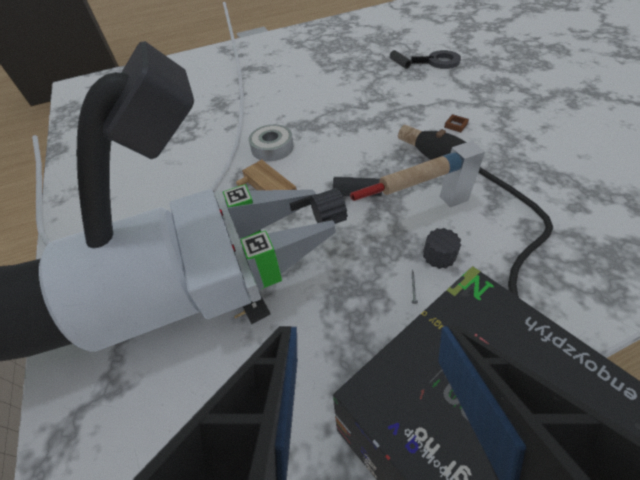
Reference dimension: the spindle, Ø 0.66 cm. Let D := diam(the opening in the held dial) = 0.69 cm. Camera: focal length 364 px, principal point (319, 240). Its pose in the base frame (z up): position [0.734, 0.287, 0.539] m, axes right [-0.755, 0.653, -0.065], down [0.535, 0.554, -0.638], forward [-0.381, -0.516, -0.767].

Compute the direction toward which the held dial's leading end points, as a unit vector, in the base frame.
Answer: [-0.95, 0.33, 0.00]
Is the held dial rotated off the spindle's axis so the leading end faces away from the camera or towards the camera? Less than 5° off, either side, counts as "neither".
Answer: neither
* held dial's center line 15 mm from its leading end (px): (321, 210)
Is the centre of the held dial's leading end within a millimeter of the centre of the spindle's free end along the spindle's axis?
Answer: no
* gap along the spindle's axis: 9.4 mm
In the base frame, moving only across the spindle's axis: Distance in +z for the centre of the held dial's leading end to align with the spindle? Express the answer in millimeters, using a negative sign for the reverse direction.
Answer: 0.8
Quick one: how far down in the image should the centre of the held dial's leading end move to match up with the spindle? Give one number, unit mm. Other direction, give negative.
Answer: -2.2
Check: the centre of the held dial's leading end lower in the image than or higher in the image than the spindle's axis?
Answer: lower
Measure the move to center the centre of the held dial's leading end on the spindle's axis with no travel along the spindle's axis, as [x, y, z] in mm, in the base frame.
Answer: [-0.7, -2.1, 0.8]
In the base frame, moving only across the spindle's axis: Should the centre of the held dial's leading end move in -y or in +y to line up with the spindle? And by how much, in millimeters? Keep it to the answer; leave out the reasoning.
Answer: -y, 2.1 mm
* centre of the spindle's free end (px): (351, 197)
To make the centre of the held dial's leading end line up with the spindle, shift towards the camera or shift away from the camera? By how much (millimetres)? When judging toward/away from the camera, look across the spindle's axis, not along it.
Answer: Hard to tell from this view: probably between 3.0 mm towards and 7.0 mm away. A closer look or another angle would help.
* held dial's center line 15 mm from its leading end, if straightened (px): (321, 211)
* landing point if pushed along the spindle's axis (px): (352, 200)
